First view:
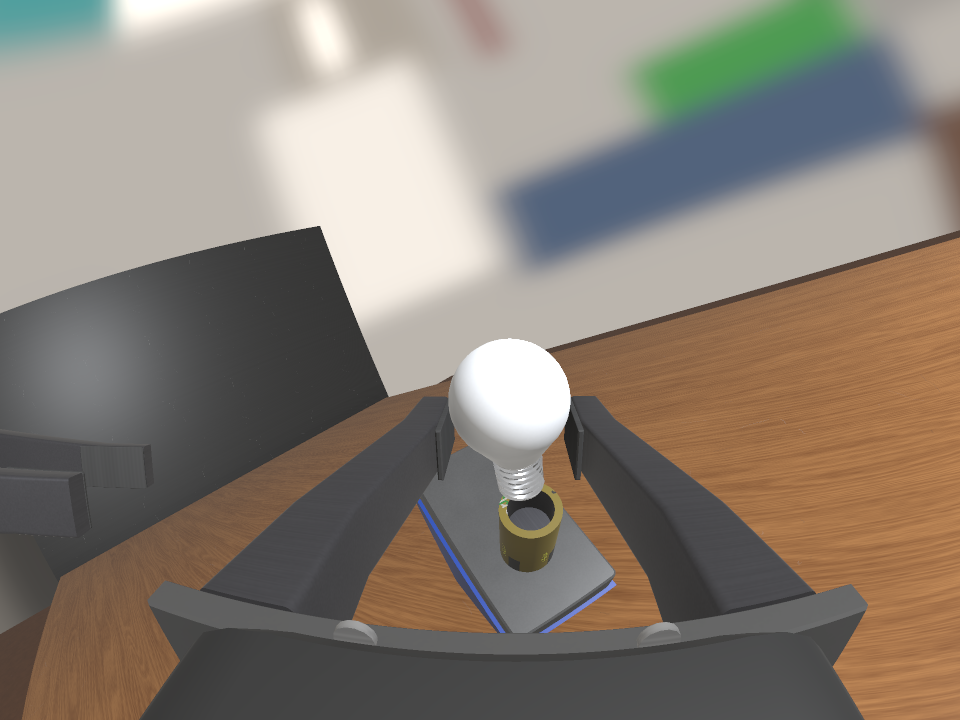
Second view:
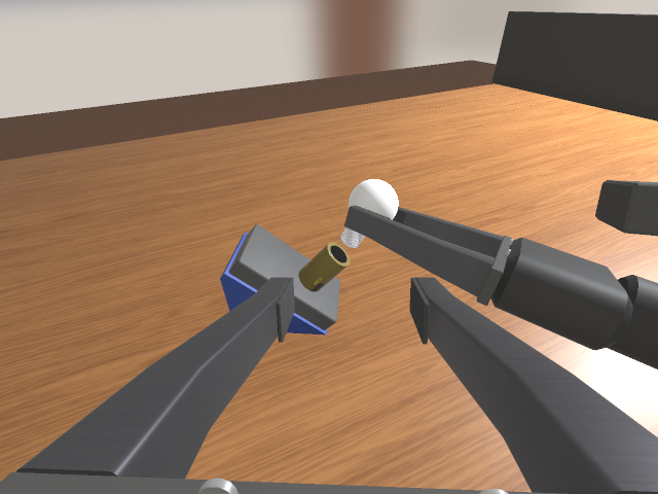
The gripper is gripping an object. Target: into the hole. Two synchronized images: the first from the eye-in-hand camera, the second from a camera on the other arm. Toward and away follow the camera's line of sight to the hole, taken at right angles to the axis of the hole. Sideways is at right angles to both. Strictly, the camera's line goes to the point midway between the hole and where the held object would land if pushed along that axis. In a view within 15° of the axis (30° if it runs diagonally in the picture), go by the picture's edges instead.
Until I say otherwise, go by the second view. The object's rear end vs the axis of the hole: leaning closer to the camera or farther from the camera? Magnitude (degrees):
closer, 4 degrees
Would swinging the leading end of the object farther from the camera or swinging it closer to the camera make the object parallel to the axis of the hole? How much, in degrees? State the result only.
closer, 4 degrees
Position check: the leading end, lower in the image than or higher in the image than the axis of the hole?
higher
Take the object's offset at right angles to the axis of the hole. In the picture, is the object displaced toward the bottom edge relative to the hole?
No
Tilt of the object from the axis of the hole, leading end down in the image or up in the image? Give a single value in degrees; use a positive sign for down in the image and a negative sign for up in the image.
13
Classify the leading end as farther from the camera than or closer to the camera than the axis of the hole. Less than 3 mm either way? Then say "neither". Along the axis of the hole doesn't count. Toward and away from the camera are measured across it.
closer
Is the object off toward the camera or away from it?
toward
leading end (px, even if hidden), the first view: x=521, y=484
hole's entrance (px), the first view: x=530, y=509
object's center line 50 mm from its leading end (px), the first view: x=504, y=368
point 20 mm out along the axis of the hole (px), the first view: x=533, y=483
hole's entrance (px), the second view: x=338, y=254
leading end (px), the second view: x=349, y=241
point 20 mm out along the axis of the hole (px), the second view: x=354, y=239
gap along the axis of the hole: 17.3 mm
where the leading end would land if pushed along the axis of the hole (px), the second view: x=335, y=253
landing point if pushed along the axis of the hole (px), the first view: x=520, y=505
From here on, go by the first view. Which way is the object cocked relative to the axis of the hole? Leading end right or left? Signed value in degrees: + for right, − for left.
7
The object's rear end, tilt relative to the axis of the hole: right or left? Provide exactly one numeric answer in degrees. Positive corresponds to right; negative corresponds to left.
-7
